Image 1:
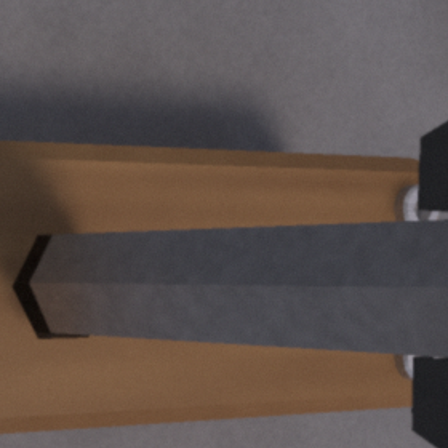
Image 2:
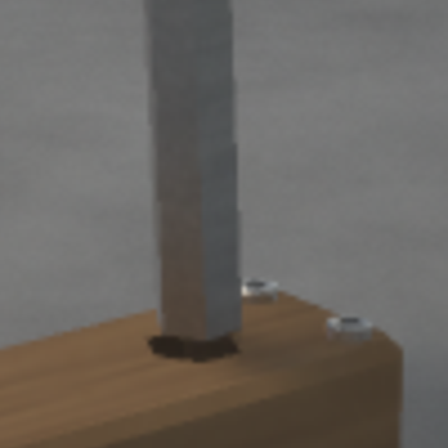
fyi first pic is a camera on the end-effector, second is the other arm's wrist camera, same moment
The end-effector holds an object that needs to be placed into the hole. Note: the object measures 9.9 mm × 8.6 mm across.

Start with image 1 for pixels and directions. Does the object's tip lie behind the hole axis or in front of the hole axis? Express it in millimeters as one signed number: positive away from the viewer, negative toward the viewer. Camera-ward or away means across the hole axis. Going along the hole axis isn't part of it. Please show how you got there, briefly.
Image 1: tip at [70, 284], hole at [63, 286]
Image 2: tip at [199, 327], hole at [193, 345]
Let g be the gap along the axis, d the offset away from image 1's camera, and s the offset downward in image 1
s ≈ -0.2 mm
In image 1 it looks 0.6 mm out along the axis: 0.55 g + 0.83 d = 0.6
In image 2 it looks 2.0 mm out along the axis: 0.94 g - 0.21 d + 0.27 s = 2.0
Solving: g = 2.0 mm, d = -0.6 mm
Answer: -0.6
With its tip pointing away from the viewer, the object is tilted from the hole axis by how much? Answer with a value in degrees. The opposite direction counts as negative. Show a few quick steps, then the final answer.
If it were straight, the object would be seen about 34° from end-on
It's seen about 39° from end-on
Its rear end leans 39 - 34 = 5° away from the viewer, so its tip points toward the viewer
Answer: -5
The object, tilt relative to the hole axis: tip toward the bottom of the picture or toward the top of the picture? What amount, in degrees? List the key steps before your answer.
Tip at [70, 284]
30 mm back along its center line: [345, 287]
If it were straight, that would be at [316, 294]
The difference has a component of 7.9 px toward the top of the picture
At about 14.52 px/mm, that's 7.9 / 14.52 = 0.5 mm
Its rear end leans asin(0.5 / 30) = 1° that way, so its tip points toward the bottom of the picture
Answer: Down, 1°
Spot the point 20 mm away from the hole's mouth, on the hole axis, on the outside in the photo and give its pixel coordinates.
[209, 292]
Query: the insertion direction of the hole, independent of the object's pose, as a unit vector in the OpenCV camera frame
[-0.43, 0.01, 0.90]
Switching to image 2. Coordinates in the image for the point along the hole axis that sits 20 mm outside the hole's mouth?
[197, 166]
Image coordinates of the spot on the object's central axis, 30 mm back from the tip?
[189, 62]
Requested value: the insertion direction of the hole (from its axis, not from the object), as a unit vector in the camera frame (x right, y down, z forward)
[-0.02, 0.99, 0.16]
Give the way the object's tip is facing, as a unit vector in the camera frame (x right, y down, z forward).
[0.04, 0.97, 0.22]
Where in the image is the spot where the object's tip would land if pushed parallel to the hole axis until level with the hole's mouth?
[199, 345]
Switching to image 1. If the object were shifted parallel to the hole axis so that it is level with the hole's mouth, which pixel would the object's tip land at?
[57, 283]
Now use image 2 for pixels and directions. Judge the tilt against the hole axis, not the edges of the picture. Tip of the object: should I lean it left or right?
Left.
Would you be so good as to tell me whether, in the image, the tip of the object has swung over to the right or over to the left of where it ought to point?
It has swung 3° over to the right.
